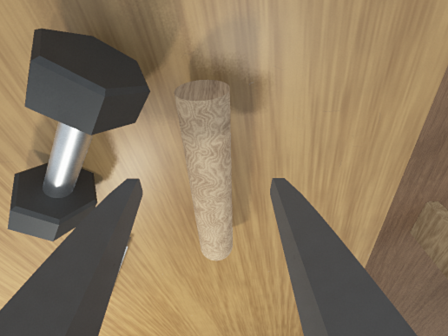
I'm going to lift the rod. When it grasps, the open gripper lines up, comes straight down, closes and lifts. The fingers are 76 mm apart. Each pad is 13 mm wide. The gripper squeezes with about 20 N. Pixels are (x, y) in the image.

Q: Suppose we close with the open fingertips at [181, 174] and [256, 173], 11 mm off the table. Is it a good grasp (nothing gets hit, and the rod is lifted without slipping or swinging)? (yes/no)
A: yes
